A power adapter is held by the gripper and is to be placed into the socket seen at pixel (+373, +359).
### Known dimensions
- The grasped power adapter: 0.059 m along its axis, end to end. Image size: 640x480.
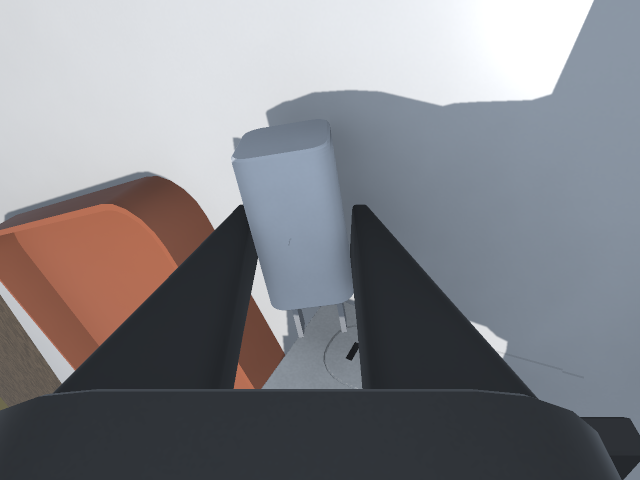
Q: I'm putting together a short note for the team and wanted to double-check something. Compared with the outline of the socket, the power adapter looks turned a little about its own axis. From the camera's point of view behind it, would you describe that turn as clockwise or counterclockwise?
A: Counterclockwise
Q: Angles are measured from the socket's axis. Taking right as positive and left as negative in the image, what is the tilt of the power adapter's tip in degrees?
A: 10°
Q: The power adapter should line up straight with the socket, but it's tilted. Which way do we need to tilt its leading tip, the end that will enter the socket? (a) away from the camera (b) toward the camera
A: a
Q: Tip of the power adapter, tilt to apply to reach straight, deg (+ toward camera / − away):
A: -7°
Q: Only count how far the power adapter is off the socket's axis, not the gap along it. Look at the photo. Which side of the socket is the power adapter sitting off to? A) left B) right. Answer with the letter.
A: A
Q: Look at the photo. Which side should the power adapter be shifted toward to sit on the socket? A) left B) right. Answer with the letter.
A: B
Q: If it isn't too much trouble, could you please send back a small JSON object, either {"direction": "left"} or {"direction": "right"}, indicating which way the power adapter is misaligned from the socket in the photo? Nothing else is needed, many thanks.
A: {"direction": "left"}
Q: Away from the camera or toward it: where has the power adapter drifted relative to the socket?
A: Away from it
